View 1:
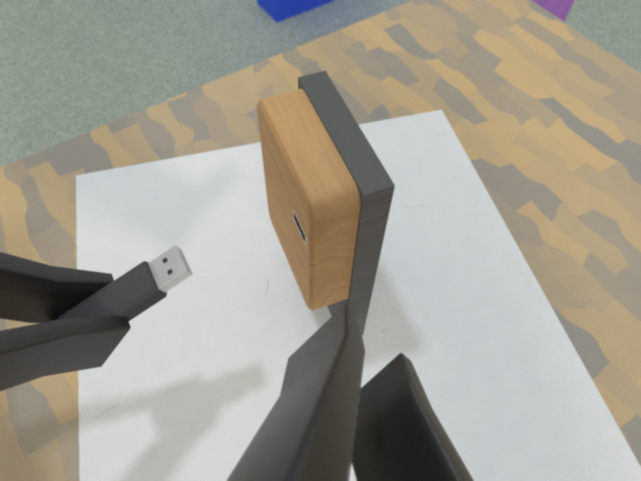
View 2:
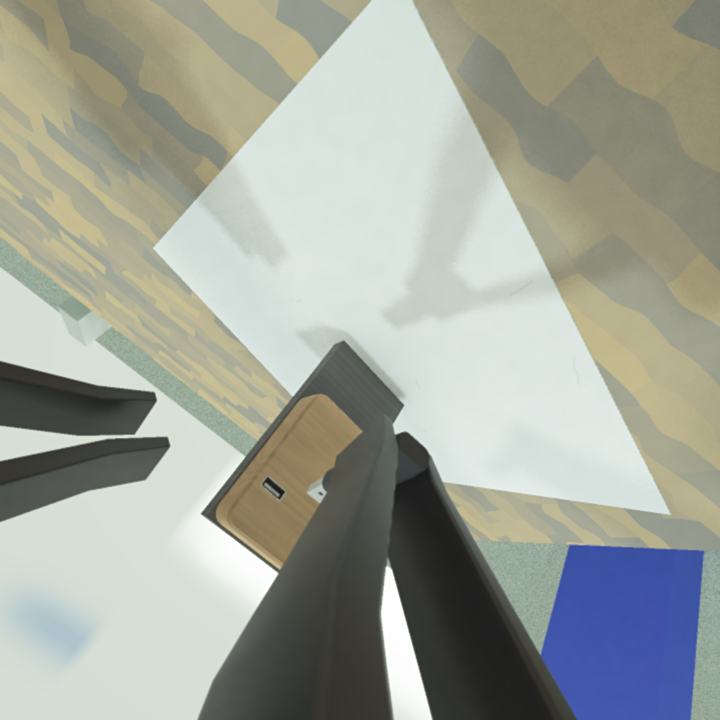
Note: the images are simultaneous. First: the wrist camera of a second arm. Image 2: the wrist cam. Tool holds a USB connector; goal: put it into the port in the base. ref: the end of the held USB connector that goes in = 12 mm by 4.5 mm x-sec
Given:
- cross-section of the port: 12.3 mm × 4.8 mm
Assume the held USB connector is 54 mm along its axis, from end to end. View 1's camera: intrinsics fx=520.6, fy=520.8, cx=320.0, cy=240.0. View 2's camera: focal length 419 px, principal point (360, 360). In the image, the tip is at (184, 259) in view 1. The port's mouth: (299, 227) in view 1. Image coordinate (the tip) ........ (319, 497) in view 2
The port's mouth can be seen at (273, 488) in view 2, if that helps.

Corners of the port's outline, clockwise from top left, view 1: (293, 210), (305, 236), (305, 243), (294, 218)
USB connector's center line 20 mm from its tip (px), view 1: (137, 290)
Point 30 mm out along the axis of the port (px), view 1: (221, 251)
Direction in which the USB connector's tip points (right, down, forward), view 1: [0.84, -0.55, -0.02]
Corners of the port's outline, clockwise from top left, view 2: (267, 476), (285, 491), (279, 500), (261, 484)
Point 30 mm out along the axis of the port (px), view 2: (302, 492)
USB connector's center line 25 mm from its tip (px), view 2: (358, 477)
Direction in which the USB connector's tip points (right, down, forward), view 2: [-0.63, 0.48, 0.61]
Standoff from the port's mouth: 43.1 mm
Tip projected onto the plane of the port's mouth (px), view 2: (275, 490)
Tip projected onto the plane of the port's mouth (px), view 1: (298, 223)
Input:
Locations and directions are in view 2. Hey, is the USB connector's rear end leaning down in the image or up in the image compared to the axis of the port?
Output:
Up
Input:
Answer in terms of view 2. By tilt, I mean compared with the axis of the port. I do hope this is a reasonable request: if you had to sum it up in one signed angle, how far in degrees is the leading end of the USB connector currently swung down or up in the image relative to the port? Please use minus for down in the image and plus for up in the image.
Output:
-20°
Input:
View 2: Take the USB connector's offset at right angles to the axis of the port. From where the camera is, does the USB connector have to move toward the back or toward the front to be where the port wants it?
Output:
front
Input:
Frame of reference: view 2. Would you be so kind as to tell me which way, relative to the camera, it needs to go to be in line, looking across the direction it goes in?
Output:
Toward the camera
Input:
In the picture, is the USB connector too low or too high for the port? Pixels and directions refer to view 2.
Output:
It's too low in the picture.
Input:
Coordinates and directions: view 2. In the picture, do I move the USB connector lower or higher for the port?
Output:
Move it higher in the picture.
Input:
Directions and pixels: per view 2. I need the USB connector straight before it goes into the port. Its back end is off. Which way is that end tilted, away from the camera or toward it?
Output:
Away from the camera.
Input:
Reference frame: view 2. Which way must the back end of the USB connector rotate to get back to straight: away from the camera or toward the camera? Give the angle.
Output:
Toward the camera, 4°
